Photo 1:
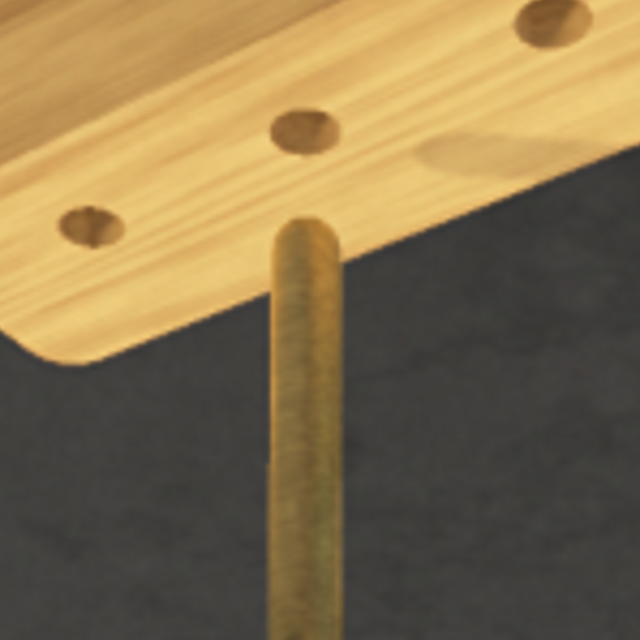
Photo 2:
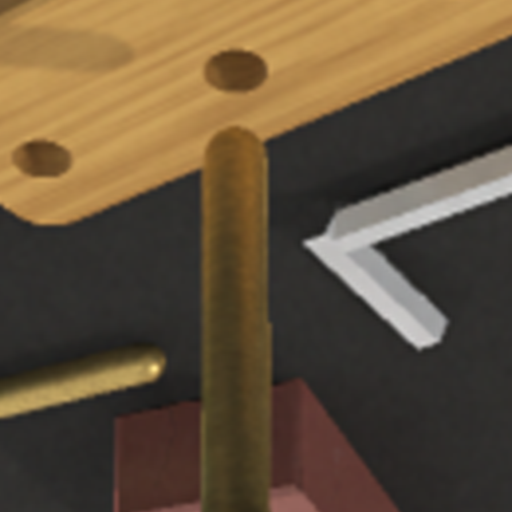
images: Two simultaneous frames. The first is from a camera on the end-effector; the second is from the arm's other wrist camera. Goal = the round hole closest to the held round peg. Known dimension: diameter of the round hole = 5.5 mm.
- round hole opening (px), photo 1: x=305, y=132
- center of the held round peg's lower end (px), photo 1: x=306, y=223
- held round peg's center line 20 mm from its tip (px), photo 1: x=305, y=462
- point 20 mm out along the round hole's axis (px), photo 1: x=305, y=363
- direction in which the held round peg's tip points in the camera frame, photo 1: [0.00, -0.94, 0.35]
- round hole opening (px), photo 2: x=235, y=71
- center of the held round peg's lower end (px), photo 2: x=235, y=134
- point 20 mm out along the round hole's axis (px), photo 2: x=235, y=277
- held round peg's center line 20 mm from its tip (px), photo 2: x=235, y=346
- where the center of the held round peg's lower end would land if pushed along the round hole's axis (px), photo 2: x=235, y=62
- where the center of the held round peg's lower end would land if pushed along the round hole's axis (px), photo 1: x=306, y=143
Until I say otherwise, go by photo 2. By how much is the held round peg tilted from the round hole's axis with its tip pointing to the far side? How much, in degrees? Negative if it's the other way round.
1
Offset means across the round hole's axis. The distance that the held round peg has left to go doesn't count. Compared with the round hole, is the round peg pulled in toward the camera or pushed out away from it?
Pulled in
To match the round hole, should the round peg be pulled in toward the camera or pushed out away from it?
Pushed out
